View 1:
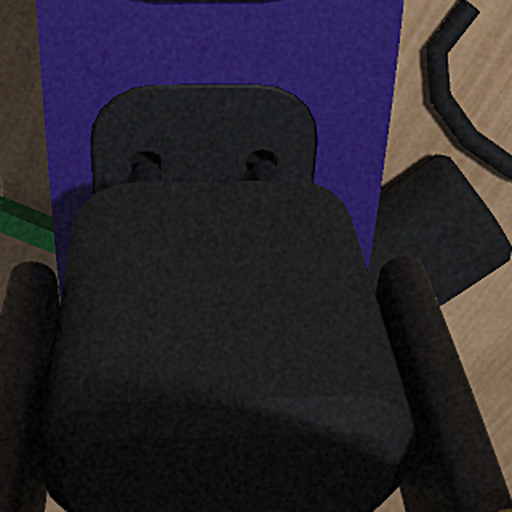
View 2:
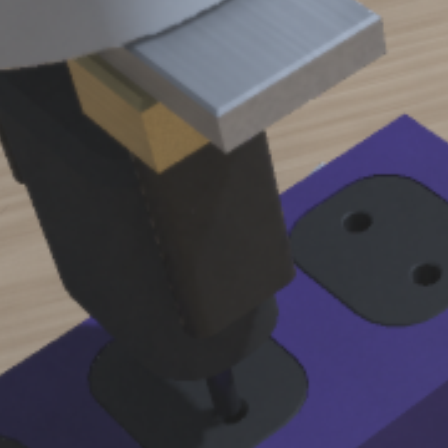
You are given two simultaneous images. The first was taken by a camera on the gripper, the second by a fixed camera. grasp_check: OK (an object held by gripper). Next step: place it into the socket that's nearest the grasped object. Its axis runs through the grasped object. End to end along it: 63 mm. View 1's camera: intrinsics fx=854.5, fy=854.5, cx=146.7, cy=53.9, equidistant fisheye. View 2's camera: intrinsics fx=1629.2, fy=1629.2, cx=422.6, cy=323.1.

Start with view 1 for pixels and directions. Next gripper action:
It's lined up and straight, so push it straight in.
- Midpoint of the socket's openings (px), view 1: (204, 165)
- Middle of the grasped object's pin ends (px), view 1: (205, 170)
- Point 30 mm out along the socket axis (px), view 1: (213, 281)
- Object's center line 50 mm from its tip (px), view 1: (223, 398)
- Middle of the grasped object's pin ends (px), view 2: (194, 377)
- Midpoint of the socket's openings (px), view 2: (197, 379)
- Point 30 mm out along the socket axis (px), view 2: (159, 255)
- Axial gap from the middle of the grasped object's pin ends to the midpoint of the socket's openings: 1.1 mm
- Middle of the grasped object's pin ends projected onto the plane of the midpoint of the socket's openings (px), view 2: (196, 381)
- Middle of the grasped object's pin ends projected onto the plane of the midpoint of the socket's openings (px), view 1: (205, 167)
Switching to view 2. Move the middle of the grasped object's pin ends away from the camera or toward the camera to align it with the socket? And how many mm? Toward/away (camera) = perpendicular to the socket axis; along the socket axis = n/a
Away, 0.4 mm
